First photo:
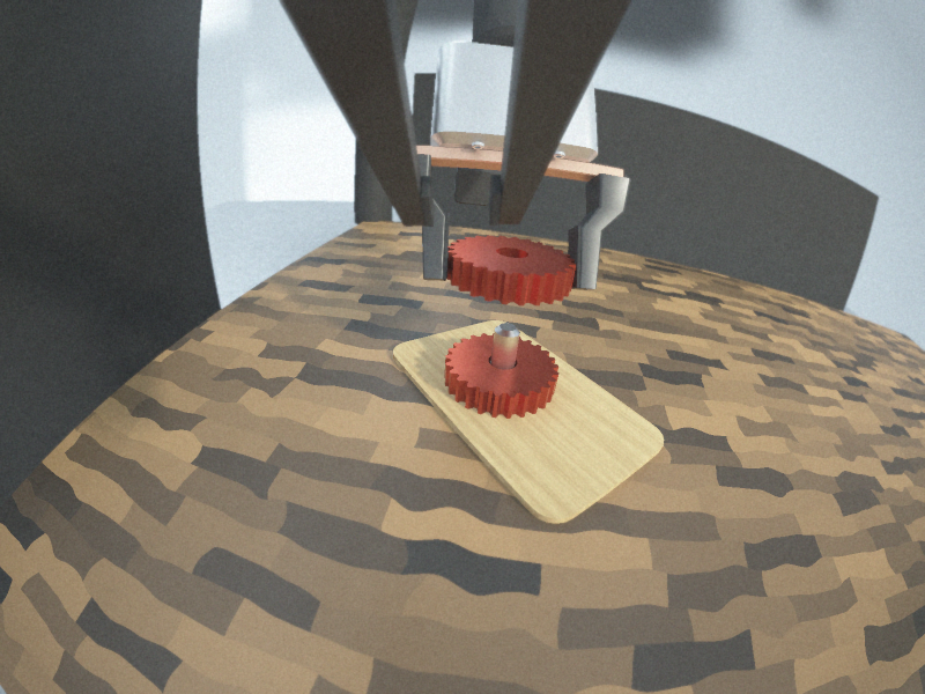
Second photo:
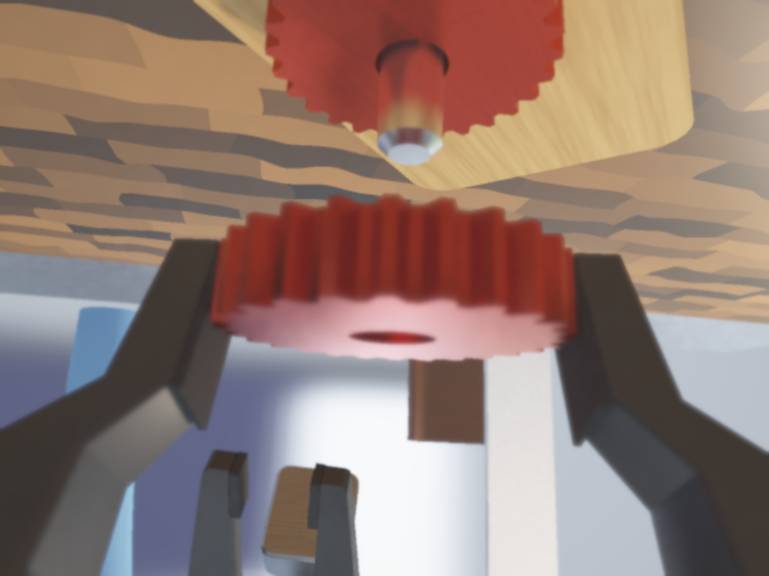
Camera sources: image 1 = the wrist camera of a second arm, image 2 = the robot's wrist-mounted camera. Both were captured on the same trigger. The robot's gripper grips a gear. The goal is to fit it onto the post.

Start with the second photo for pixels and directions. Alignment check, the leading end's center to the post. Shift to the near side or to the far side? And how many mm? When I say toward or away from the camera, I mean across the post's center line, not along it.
far side, 3.5 mm
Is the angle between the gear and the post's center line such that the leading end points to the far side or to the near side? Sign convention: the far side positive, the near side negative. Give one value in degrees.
0
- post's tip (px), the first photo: (507,326)
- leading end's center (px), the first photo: (508,279)
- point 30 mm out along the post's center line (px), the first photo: (516,262)
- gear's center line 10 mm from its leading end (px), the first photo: (511,256)
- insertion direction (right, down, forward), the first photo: [-0.07, 0.85, 0.52]
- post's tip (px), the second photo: (409,155)
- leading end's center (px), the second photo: (395,264)
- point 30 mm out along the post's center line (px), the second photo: (403,322)
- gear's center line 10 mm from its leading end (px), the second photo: (392,326)
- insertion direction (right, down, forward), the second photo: [0.04, -0.97, 0.25]
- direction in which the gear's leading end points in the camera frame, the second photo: [0.04, -0.97, 0.25]
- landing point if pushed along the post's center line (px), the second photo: (399,144)
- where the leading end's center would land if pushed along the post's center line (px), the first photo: (503,322)
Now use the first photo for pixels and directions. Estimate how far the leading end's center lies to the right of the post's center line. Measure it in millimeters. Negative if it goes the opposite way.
-2.4
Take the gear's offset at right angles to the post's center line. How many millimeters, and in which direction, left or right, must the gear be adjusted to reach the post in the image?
2.4 mm, right
